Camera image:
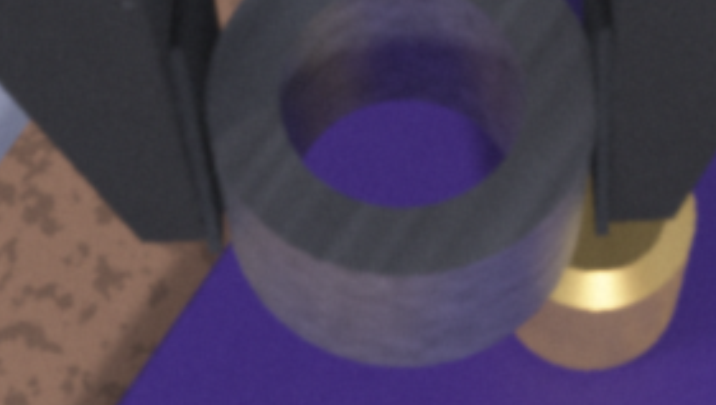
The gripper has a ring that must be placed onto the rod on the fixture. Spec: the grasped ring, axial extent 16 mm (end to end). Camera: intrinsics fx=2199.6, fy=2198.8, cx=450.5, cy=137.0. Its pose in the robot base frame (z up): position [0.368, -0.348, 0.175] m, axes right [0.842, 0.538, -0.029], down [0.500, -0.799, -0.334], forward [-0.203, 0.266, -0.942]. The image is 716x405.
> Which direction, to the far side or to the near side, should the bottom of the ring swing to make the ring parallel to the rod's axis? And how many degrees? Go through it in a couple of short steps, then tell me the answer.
If it were straight, the ring would be seen about 18° from end-on
It's seen about 23° from end-on
Its top leans 23 - 18 = 5° to the far side, so its bottom points to the near side
Answer: far side, 5°
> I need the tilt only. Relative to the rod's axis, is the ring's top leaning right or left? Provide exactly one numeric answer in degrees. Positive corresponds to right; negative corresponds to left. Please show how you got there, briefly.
Bottom at (404, 200)
10 mm back along its center line: (403, 137)
If it were straight, that would be at (396, 151)
The difference has a component of 6.7 px right
At about 15.89 px/mm, that's 6.7 / 15.89 = 0.4 mm
Its top leans asin(0.4 / 10) = 2° that way, so its bottom points left
Answer: 2
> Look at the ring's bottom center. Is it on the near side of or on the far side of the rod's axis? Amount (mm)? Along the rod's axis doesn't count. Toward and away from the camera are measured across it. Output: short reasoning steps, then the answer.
Bottom at (404, 200), rod at (596, 203)
Gap along the axis ≈ 4.7 mm
Pushed straight on, it lands at (408, 221)
Its miss has a component of 13.0 px to the near side
Scale that way ≈ 13.8 px/mm
Offset = 13.0 / 13.8 = 0.9 mm
Answer: near side, 0.9 mm
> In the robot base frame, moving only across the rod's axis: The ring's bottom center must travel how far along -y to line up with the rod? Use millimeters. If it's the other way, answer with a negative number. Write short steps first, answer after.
Move right ≈ 13.0 mm, along [0.83, 0.55, 0.00]
Move to the far side ≈ 0.9 mm, along [-0.55, 0.83, 0.00]
y: 13.0 × 0.55 + 0.9 × 0.83 = 7.9 mm
Answer: -7.9
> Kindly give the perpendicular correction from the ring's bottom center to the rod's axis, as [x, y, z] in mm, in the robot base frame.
[10.3, 8.0, 0.0]
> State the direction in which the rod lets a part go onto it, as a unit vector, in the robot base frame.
[0.00, 0.00, -1.00]
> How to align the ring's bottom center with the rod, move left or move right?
right
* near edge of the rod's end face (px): (598, 273)
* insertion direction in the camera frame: [0.03, 0.33, 0.94]
